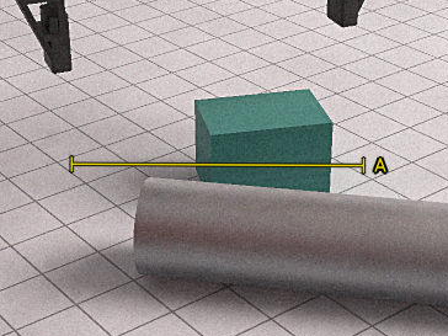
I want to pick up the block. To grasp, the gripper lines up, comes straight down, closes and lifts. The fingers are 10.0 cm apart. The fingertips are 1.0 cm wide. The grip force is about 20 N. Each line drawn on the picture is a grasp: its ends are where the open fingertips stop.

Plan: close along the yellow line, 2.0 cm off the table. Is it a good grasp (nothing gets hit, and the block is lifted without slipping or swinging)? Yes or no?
No
